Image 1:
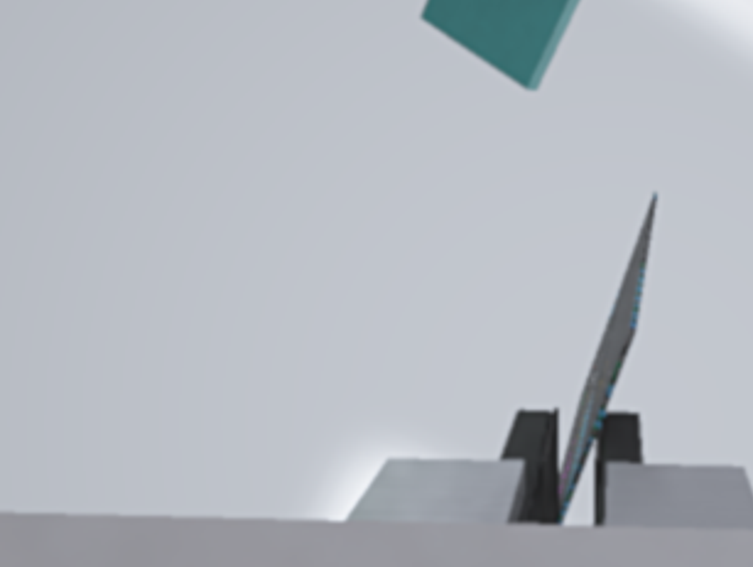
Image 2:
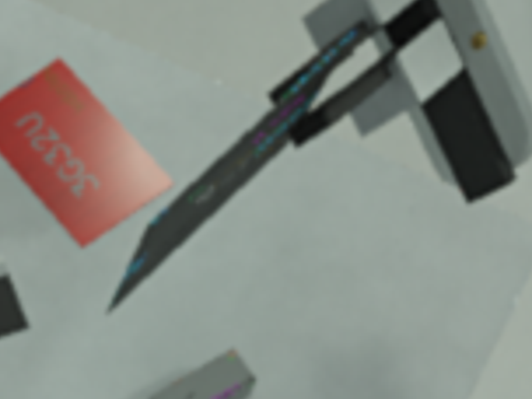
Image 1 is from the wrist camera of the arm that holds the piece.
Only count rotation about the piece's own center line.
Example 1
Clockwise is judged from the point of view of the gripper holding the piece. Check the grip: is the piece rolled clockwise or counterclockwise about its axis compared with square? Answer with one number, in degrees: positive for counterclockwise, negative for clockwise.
-17.7
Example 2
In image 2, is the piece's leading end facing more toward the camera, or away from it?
Toward
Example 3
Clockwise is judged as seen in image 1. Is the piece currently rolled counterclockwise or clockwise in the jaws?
Clockwise
